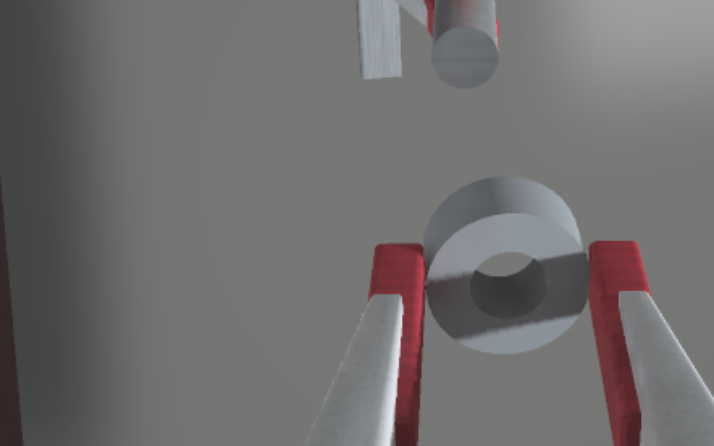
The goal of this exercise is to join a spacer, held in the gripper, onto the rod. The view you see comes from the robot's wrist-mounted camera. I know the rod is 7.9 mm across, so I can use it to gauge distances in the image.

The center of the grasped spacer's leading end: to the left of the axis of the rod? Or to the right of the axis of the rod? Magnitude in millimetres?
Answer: Right, 3.6 mm

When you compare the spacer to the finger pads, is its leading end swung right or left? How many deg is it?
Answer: Left, 4°

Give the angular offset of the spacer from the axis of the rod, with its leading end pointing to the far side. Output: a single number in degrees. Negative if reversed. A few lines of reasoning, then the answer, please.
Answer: If it were straight, the spacer would be seen about 31° from end-on
It's seen about 31° from end-on
Its tail end leans 31 - 31 = 0°
=> 0

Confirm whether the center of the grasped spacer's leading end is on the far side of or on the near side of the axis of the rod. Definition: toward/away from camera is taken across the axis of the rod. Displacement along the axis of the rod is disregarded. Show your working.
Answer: Leading end at (500, 244), rod at (464, 58)
Gap along the axis ≈ 0.9 mm
Pushed straight on, it lands at (500, 241)
Its miss has a component of 184.2 px to the far side
Scale that way ≈ 7.33 px/mm
Offset = 184.2 / 7.33 = 25.1 mm
=> Far side

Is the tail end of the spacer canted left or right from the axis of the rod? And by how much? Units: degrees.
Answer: Right, 4°

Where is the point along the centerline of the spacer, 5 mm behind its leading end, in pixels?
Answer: (505, 265)

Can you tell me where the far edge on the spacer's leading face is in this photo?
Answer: (502, 310)

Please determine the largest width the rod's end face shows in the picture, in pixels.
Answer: 67 px

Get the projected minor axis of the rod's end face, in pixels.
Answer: 62 px

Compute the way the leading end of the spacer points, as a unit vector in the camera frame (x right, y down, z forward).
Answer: [-0.09, -0.45, 0.89]

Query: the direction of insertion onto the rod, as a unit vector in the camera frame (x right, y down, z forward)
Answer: [-0.02, -0.46, 0.89]

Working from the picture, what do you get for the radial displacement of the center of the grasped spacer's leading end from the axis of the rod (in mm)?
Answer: 25.4 mm
